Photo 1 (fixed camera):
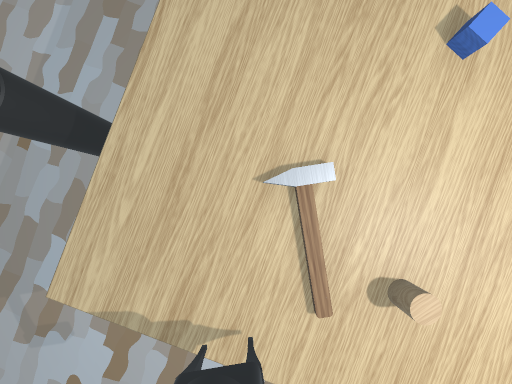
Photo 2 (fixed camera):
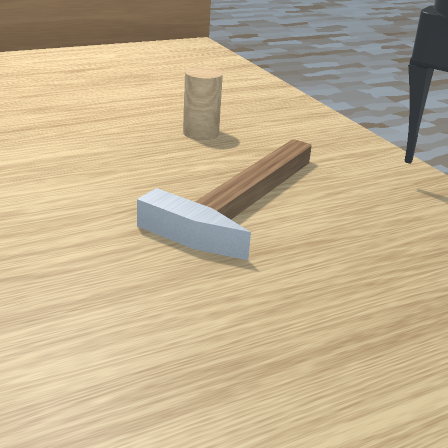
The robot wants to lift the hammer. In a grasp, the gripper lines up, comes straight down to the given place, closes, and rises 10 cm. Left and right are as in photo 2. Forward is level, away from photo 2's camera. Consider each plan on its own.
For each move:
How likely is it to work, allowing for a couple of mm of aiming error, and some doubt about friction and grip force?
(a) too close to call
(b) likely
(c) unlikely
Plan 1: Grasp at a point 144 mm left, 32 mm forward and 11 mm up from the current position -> c
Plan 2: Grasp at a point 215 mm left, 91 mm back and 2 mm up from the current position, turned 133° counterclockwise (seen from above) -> a
